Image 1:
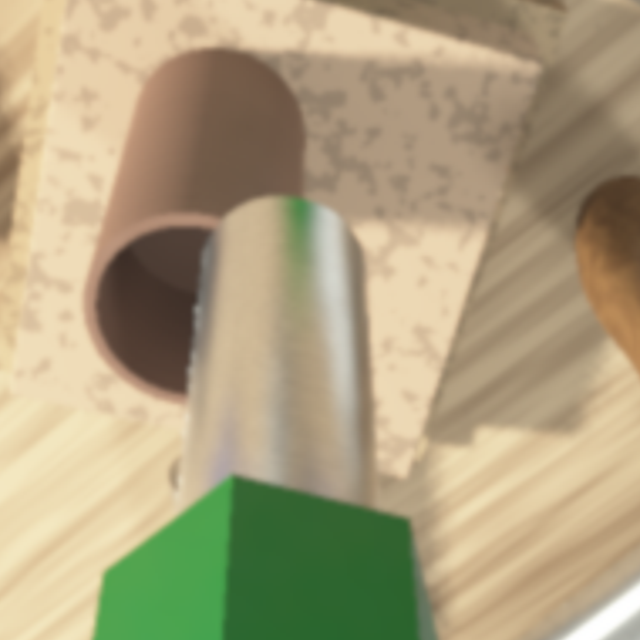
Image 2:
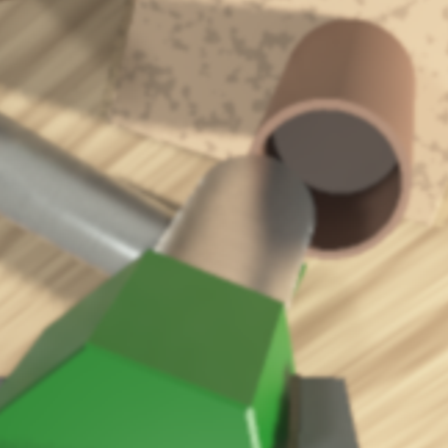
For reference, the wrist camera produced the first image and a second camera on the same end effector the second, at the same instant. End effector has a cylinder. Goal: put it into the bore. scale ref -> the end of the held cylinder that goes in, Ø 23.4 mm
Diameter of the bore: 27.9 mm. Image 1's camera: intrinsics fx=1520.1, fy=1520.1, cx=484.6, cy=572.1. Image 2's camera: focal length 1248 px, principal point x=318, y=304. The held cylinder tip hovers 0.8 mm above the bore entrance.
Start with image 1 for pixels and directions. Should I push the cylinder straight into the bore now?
No. Swing the cylinder's rear end 3° closer to the camera, pivoting on its tip. Move the cylinder 12.6 mm left and 9.1 mm farther from the camera. Then push it straight in.
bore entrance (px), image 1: x=192, y=314
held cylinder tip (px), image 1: x=285, y=271
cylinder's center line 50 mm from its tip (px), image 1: x=280, y=478
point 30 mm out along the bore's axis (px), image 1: x=176, y=421
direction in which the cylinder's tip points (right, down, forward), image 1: [-0.09, -0.64, 0.76]
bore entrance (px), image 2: x=327, y=181
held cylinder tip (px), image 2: x=252, y=214
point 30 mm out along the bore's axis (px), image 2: x=313, y=241
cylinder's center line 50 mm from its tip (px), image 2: x=206, y=313
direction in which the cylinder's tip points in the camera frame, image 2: [0.09, -0.36, 0.93]
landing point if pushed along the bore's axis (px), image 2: x=252, y=213
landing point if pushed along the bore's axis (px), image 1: x=285, y=269
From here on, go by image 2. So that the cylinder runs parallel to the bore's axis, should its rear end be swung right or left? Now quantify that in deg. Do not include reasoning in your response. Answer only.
right, 1°
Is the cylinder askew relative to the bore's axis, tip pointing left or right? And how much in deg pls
right, 1°
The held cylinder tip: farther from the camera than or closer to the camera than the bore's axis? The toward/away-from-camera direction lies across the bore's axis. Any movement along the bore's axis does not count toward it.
farther
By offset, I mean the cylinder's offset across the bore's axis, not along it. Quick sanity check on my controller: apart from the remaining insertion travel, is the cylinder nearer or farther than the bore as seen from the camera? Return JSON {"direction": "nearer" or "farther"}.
{"direction": "farther"}
